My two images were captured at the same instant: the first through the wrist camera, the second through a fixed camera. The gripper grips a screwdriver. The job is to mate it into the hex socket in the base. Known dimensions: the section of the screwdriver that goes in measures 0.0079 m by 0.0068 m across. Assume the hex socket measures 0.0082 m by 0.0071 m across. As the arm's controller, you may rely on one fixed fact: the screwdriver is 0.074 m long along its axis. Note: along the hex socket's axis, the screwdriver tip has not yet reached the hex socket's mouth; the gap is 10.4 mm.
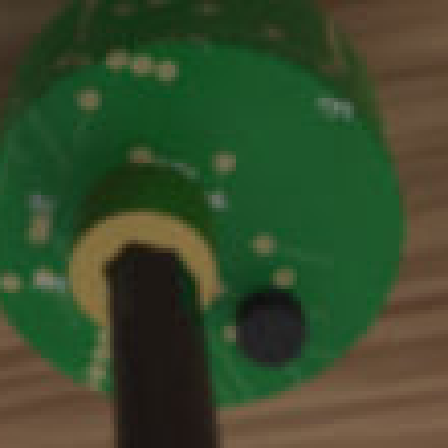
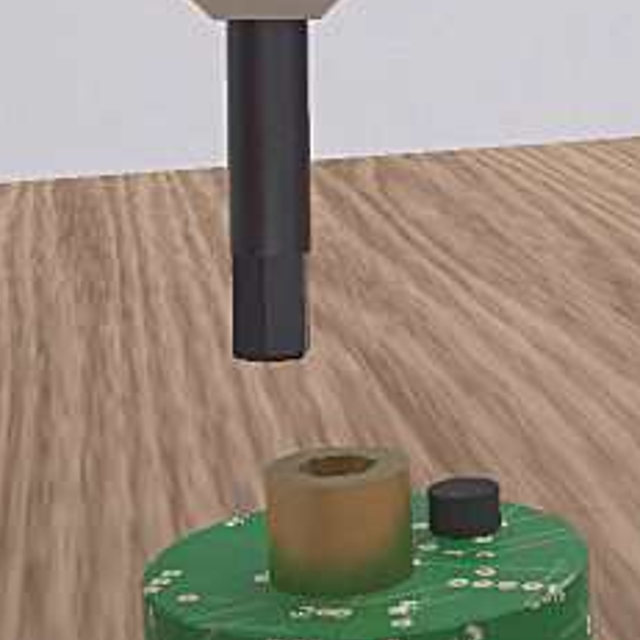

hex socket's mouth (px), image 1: (142, 276)
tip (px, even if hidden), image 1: (152, 279)
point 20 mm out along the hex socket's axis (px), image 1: (134, 398)
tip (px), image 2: (272, 357)
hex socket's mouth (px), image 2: (336, 465)
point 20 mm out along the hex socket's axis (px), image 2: (326, 257)
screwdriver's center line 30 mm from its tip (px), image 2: (267, 42)
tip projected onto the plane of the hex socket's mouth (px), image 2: (277, 464)
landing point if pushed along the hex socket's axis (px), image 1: (155, 222)
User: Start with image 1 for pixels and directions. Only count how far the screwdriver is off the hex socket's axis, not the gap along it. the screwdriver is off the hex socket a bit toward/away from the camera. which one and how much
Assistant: toward, 6 mm
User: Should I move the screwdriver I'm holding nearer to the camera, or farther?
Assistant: I should move it farther.
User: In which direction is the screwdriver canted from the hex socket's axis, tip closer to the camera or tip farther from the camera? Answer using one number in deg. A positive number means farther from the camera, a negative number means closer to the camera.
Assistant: -1
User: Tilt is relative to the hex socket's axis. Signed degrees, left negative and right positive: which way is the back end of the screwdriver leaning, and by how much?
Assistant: +4°
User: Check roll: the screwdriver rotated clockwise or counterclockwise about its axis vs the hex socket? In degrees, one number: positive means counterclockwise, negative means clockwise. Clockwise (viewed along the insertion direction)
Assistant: 16
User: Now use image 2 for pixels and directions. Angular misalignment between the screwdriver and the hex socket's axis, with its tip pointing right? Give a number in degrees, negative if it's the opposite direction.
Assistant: -2
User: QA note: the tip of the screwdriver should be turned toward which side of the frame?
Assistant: Right
